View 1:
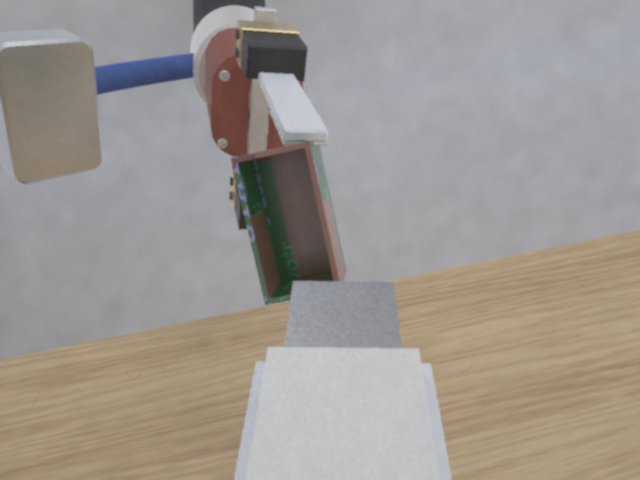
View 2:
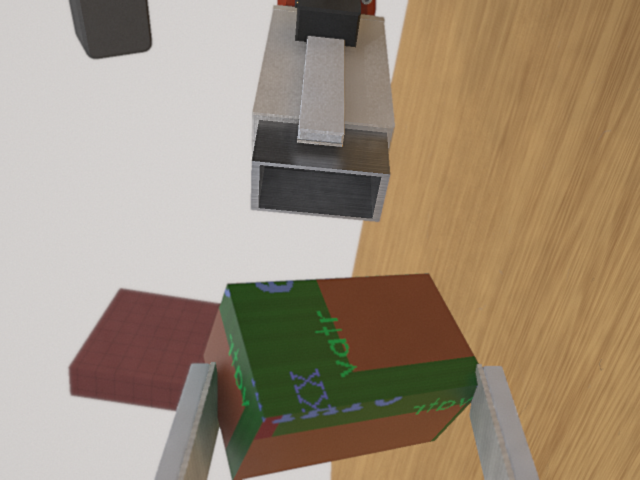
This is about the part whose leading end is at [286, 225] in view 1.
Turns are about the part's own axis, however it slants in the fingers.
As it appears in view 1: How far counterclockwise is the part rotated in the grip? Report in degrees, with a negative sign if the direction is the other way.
21
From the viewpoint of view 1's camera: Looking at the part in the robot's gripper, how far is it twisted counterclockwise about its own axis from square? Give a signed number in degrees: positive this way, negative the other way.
21
